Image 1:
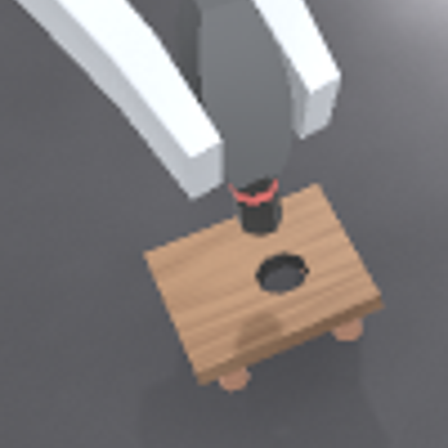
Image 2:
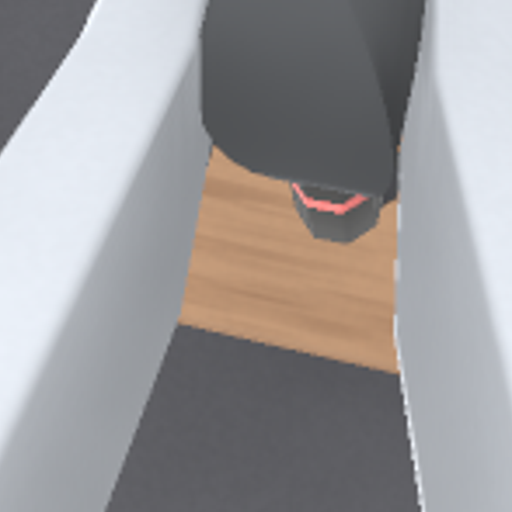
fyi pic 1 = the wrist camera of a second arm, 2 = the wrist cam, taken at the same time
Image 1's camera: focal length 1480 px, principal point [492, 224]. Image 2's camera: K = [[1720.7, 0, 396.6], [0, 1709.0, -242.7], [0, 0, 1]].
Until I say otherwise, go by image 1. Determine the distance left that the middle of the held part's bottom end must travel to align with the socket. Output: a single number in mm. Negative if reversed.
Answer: -0.8
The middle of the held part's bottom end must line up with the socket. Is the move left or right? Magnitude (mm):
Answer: right, 0.8 mm
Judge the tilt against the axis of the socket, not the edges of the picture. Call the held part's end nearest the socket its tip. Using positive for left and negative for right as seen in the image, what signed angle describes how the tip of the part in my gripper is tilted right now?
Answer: 4°
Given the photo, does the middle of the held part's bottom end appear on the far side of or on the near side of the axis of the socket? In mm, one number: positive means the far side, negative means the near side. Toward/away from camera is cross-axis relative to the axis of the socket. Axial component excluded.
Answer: 5.5
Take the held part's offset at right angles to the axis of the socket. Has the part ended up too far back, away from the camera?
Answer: Yes
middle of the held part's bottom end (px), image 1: [261, 220]
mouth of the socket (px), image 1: [281, 273]
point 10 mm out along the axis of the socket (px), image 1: [270, 234]
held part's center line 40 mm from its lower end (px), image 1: [226, 35]
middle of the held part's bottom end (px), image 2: [340, 202]
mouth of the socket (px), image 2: [353, 169]
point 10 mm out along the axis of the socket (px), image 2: [355, 130]
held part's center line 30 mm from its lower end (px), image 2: [316, 53]
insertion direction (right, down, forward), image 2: [-0.04, 0.53, 0.85]
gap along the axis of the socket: 7.7 mm
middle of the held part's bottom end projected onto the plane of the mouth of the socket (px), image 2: [339, 229]
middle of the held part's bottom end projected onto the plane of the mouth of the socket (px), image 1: [269, 250]
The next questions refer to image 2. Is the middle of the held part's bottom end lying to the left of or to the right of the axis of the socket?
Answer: left
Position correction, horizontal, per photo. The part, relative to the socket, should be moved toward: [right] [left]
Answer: Right
